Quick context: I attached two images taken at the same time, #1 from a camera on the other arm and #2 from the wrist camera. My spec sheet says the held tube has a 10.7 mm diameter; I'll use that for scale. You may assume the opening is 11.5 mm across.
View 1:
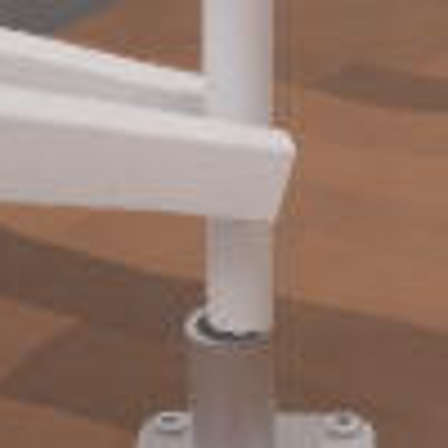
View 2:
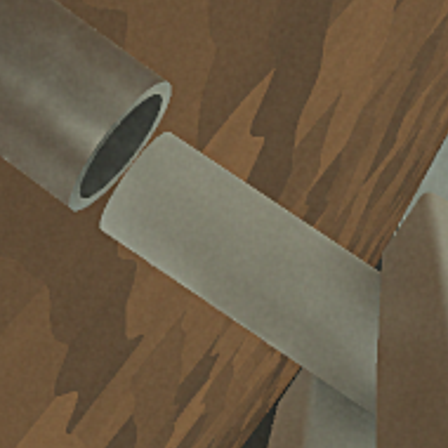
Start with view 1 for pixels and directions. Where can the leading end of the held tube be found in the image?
(240, 317)
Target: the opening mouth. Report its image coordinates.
(229, 324)
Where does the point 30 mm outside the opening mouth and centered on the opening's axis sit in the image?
(222, 155)
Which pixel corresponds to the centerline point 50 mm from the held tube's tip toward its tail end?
(238, 20)
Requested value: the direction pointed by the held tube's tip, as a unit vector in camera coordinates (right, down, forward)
[-0.06, 0.87, 0.49]
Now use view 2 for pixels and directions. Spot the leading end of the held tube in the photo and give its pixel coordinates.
(136, 181)
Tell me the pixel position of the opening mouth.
(121, 146)
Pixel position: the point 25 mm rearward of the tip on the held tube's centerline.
(365, 335)
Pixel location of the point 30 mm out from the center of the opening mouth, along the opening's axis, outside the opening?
(394, 347)
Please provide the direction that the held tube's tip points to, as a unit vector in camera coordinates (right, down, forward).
[-0.83, -0.54, 0.10]
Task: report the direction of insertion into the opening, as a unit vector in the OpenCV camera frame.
[-0.81, -0.58, 0.11]
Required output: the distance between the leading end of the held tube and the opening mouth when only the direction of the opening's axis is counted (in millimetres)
2.4 mm
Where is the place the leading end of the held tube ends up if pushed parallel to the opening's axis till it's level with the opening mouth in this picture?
(115, 165)
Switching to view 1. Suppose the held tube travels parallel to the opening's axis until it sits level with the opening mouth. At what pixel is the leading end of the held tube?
(241, 330)
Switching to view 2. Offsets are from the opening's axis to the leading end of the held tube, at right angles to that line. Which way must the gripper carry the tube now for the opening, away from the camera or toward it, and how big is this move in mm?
Toward the camera, 2.5 mm.
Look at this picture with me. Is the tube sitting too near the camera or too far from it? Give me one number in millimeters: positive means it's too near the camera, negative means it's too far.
-2.5 mm
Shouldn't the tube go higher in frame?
Yes
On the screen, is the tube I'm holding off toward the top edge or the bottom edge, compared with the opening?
bottom
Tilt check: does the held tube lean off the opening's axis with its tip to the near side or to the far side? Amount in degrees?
Near side, 0.5°
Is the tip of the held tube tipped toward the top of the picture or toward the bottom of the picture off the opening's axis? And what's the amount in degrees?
Down, 2.4°
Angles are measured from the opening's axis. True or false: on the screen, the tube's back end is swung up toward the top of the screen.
True
